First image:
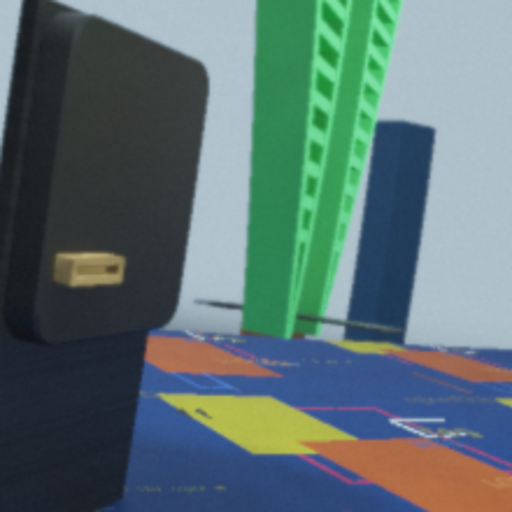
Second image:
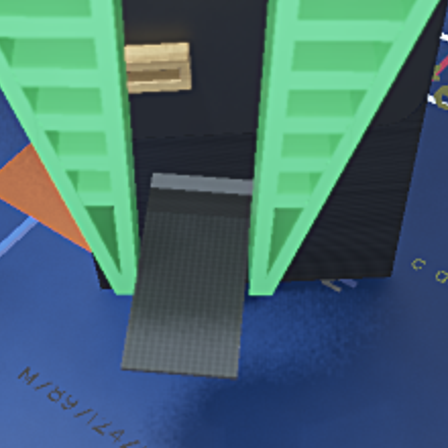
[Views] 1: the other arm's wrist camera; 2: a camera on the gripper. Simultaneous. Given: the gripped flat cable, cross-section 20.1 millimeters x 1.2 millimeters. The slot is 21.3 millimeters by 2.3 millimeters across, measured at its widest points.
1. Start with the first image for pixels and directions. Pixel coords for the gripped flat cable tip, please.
[212, 302]

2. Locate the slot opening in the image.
[99, 270]

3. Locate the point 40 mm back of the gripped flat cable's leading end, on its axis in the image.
[363, 326]

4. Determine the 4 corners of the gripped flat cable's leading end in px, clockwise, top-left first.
[193, 298], [230, 301], [229, 306], [193, 303]

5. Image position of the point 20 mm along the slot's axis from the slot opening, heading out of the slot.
[172, 285]

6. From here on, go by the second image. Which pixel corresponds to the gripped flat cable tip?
[203, 179]

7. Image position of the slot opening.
[127, 78]

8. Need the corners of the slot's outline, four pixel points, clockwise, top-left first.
[75, 75], [178, 70], [179, 80], [77, 86]

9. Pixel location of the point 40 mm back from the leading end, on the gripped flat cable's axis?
[183, 338]

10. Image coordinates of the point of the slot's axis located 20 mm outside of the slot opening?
[124, 148]

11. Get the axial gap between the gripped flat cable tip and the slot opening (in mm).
24.8 mm

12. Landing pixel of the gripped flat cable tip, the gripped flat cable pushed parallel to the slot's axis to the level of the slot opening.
[203, 91]

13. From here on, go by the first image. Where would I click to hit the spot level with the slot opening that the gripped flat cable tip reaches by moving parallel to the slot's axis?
[125, 285]

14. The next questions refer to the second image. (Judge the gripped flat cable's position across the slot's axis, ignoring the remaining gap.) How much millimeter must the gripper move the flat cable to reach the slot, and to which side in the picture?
15.7 mm to the left

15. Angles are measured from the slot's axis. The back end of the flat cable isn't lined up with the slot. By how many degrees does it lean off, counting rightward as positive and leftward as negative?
-5.4°

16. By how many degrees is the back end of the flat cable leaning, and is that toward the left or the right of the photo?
5.4°, toward the left.

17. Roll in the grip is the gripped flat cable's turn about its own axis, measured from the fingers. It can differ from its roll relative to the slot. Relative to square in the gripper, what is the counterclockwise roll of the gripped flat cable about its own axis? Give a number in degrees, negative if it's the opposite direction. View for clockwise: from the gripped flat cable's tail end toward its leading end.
-0.1

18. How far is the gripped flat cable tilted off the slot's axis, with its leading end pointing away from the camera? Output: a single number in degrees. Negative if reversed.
1.9

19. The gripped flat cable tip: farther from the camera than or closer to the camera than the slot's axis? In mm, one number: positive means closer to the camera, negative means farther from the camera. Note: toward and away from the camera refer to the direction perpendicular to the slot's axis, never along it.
-2.2

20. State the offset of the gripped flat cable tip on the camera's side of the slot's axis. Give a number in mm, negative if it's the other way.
-2.2

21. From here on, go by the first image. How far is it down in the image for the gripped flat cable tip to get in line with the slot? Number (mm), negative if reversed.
-2.2

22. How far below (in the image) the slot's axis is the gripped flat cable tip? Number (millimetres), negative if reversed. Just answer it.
2.2
